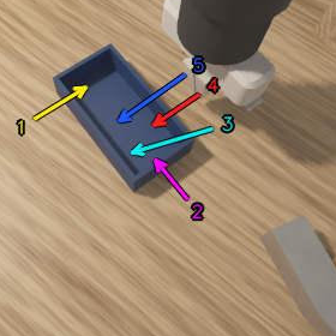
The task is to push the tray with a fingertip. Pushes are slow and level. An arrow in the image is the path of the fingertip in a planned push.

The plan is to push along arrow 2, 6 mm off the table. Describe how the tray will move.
It slides along with almost no turn.
